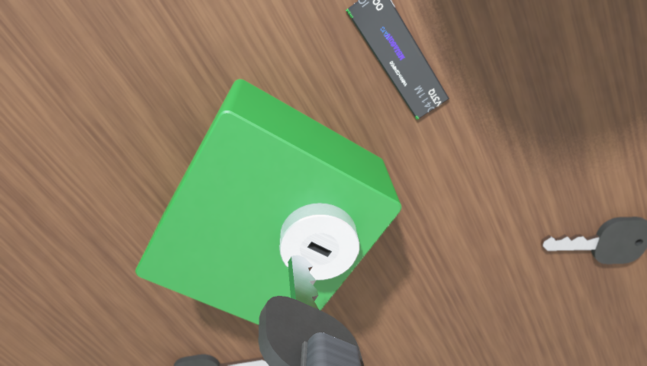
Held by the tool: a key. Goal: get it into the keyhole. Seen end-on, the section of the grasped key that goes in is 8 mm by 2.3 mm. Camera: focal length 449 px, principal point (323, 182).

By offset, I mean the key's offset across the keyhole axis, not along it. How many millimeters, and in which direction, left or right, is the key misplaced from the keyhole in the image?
7 mm, left
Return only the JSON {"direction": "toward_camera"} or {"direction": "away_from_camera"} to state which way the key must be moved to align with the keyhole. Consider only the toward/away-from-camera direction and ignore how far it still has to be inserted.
{"direction": "away_from_camera"}
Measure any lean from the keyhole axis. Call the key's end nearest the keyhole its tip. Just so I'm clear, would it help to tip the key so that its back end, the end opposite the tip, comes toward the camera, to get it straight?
No
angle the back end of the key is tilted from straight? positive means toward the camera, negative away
+8°
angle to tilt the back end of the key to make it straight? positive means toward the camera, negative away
-8°
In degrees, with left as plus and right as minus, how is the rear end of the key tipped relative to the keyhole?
-4°
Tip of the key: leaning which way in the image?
Left
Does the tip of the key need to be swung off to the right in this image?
Yes.
